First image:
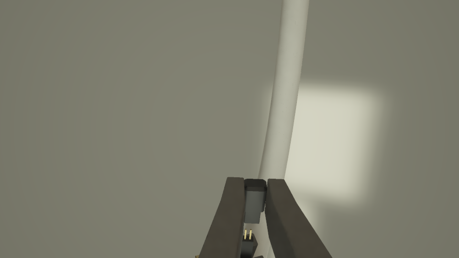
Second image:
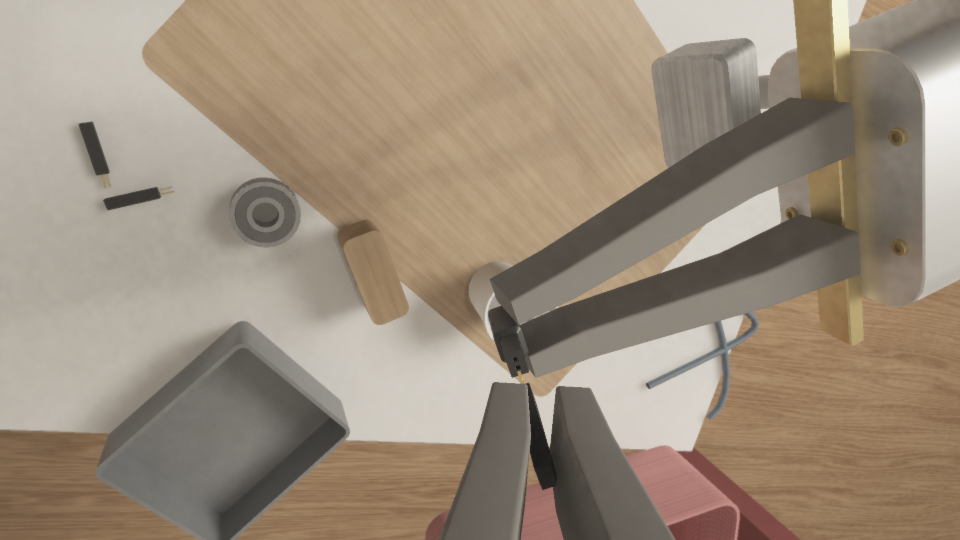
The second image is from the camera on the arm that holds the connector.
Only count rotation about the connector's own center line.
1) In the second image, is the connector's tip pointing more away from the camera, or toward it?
Away
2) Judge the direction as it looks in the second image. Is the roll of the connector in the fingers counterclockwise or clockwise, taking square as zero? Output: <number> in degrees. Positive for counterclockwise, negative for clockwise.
21
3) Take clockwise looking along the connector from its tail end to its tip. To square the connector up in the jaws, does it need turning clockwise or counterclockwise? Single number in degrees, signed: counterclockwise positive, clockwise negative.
-21
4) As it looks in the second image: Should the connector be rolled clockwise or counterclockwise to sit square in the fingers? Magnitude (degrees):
Clockwise, 21°
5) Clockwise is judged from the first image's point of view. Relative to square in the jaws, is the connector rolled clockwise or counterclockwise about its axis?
Clockwise
